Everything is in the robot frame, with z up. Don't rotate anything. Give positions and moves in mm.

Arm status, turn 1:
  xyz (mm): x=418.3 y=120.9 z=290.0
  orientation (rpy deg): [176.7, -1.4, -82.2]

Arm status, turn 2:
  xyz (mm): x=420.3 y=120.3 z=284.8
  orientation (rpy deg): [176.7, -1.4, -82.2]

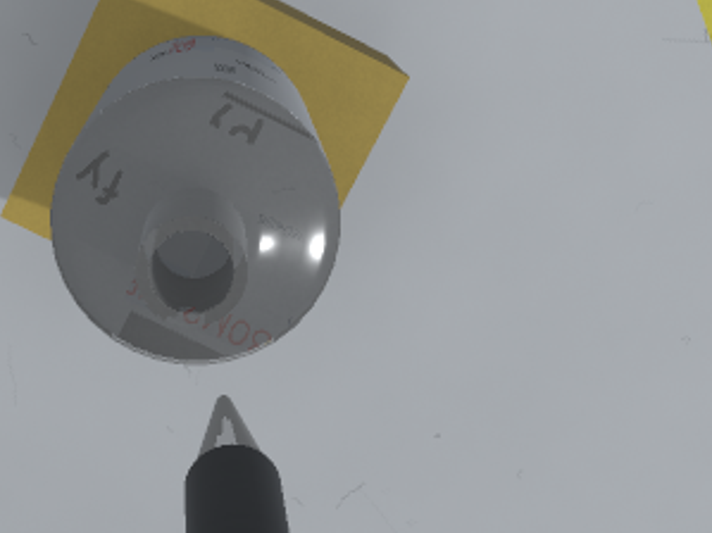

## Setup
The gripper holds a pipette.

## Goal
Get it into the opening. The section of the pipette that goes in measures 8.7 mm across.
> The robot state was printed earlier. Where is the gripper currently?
x=420.3 y=120.3 z=284.8
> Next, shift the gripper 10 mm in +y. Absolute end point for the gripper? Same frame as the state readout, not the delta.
x=420.3 y=130.3 z=284.8
